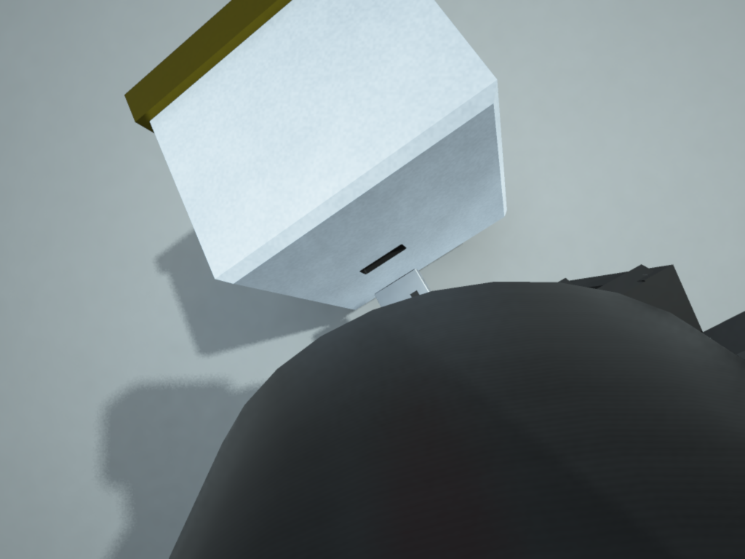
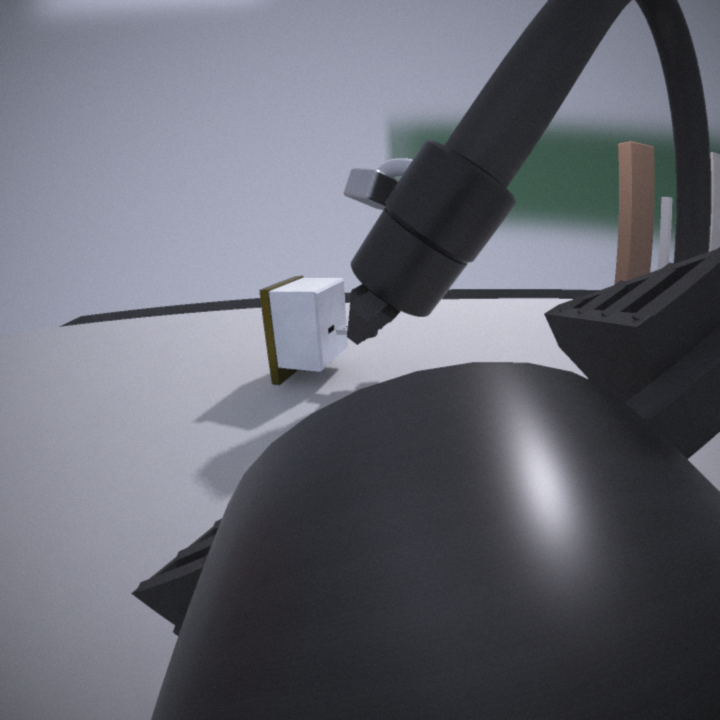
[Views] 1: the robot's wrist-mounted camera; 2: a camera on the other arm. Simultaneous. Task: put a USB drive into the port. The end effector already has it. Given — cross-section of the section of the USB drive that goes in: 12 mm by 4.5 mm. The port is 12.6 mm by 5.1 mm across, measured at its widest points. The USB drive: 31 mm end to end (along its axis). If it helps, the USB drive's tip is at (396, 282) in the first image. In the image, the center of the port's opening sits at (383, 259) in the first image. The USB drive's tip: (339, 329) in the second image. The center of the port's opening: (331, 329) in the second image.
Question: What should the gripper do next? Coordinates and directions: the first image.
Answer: It's lined up and straight, so slide it straight in.

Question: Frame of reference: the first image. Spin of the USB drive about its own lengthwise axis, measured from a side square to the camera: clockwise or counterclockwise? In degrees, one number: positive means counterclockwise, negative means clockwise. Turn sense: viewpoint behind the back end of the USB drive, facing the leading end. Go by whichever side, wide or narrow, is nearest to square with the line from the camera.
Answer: 10
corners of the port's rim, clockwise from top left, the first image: (358, 271), (401, 243), (407, 248), (365, 274)
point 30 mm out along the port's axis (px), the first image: (444, 368)
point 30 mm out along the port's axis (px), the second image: (366, 331)
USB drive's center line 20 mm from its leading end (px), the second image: (362, 331)
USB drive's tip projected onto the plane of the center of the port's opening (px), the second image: (331, 329)
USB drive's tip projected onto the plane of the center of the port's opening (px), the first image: (383, 259)

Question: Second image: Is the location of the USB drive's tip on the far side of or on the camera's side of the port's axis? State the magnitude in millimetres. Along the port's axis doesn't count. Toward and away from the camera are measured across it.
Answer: 0.2 mm to the far side

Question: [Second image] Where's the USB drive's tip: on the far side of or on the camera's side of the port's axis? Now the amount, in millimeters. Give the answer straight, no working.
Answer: 0.2 mm to the far side
